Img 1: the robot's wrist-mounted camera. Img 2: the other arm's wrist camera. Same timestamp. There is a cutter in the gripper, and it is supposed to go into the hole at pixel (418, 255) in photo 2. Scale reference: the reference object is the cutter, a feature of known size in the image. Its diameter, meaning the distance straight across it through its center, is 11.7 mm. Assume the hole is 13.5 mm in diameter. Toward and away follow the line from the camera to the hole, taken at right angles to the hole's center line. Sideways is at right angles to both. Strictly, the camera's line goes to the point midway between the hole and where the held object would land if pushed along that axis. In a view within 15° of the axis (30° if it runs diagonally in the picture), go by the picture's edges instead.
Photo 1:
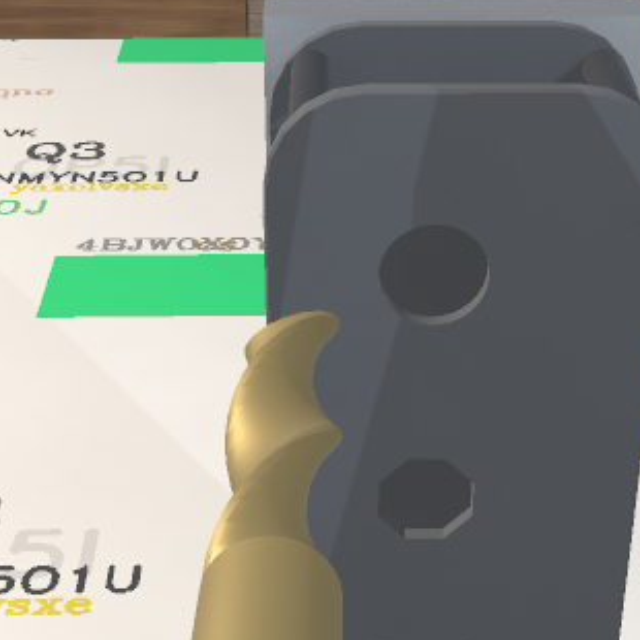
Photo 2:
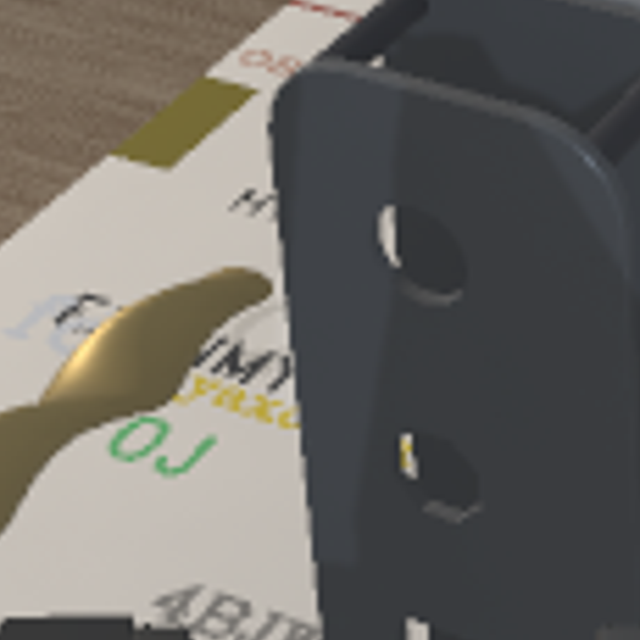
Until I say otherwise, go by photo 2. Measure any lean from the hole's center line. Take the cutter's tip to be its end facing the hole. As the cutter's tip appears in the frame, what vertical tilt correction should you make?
Tip tilted up
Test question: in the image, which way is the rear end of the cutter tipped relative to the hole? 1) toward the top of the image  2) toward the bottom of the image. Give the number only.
1
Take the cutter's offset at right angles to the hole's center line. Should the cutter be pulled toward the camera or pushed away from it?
pulled
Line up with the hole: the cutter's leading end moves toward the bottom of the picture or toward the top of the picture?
down
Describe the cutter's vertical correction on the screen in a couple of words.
Move it down
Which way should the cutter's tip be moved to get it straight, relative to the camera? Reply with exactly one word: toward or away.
toward
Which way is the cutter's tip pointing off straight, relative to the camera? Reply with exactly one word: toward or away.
away
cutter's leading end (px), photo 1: (292, 337)
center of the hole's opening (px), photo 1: (433, 275)
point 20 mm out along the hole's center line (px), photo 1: (444, 354)
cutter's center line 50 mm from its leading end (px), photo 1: (273, 562)
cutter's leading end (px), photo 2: (235, 287)
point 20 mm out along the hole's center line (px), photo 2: (323, 348)
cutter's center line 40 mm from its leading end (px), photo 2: (11, 457)
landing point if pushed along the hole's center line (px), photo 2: (299, 228)
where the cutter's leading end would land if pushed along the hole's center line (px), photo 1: (294, 285)
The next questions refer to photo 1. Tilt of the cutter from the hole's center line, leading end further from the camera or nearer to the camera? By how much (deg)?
further, 6°
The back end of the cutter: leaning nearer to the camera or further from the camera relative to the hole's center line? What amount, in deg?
nearer, 6°
